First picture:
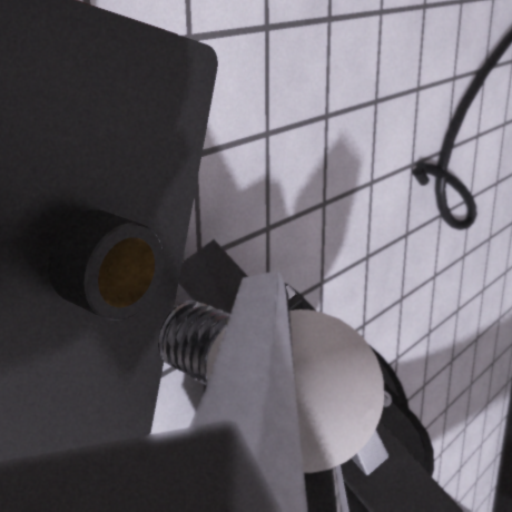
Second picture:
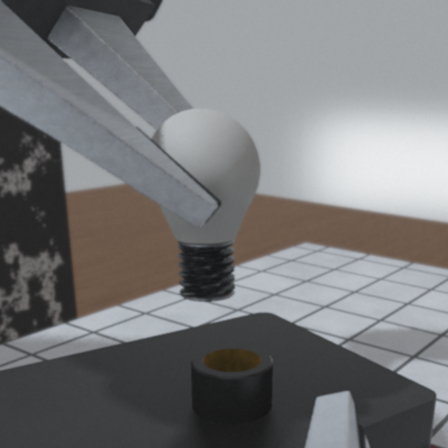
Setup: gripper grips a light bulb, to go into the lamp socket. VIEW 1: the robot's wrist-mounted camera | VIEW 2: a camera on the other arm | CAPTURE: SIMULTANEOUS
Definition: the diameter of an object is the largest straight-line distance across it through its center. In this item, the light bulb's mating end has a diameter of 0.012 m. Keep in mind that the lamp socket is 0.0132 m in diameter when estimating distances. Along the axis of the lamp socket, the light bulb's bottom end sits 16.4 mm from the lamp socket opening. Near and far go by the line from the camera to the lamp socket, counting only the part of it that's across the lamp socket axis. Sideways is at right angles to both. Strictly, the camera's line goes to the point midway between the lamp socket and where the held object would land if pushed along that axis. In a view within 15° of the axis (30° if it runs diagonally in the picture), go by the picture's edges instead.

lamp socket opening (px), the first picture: (127, 272)
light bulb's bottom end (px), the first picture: (183, 332)
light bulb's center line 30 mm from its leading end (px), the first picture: (325, 400)
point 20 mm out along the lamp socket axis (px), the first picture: (206, 305)
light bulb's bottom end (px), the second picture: (207, 294)
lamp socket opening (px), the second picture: (232, 359)
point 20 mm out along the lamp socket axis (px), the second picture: (231, 274)
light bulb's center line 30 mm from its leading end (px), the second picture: (202, 147)
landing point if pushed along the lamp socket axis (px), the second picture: (208, 365)
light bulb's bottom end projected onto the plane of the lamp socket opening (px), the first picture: (121, 304)
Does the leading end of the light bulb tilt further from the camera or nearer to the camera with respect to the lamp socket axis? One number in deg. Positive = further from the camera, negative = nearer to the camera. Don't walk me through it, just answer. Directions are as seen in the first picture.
3
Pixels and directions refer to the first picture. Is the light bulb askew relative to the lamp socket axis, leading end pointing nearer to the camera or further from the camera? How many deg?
further, 3°
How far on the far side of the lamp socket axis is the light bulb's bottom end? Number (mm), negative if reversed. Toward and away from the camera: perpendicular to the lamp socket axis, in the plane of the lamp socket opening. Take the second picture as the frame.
-2.9
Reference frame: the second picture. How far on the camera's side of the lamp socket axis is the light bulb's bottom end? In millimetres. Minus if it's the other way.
2.9
